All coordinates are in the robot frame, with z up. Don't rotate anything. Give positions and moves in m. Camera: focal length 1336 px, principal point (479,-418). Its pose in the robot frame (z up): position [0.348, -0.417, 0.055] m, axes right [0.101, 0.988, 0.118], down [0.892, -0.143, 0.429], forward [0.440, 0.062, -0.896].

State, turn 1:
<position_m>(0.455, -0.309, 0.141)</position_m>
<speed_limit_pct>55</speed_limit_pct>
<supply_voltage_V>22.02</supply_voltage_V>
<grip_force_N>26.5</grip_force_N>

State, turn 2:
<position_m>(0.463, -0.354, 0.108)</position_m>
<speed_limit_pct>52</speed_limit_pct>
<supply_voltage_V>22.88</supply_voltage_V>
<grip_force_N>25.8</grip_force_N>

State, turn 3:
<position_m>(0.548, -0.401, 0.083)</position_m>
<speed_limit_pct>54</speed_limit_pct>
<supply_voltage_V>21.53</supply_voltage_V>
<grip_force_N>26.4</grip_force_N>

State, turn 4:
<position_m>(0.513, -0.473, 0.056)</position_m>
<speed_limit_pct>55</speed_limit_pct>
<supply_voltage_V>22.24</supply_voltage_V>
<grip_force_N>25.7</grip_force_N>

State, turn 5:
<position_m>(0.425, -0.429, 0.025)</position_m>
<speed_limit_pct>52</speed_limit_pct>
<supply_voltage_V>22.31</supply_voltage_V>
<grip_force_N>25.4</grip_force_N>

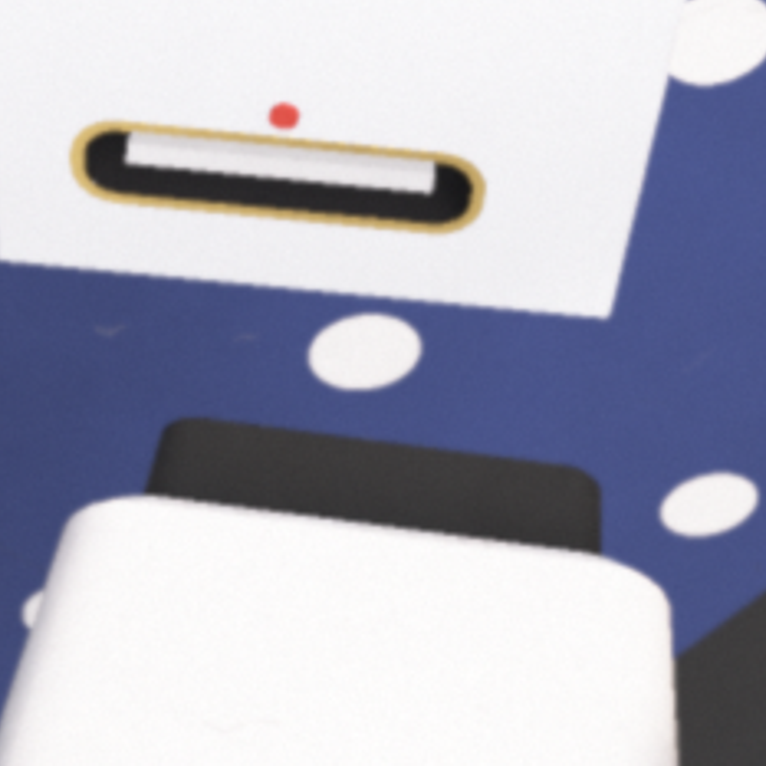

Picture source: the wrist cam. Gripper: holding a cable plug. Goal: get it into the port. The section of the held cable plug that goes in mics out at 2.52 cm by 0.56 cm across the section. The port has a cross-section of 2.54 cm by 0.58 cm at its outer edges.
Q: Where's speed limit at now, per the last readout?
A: 52%
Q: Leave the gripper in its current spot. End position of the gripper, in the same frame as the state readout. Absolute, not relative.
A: (0.425, -0.429, 0.025)
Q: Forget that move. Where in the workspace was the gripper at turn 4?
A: (0.513, -0.473, 0.056)
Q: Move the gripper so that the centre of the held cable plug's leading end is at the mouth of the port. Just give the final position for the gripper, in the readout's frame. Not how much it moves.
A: (0.419, -0.434, 0.009)
